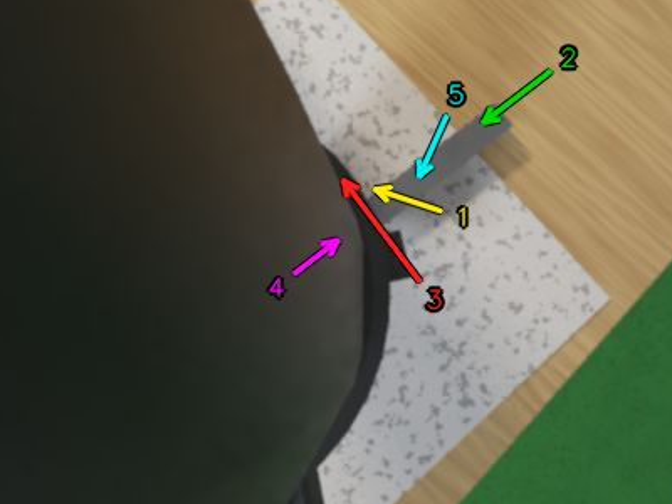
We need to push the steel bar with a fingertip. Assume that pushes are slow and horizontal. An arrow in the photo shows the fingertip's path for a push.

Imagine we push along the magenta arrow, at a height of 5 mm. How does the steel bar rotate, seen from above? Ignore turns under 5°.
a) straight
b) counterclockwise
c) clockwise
a
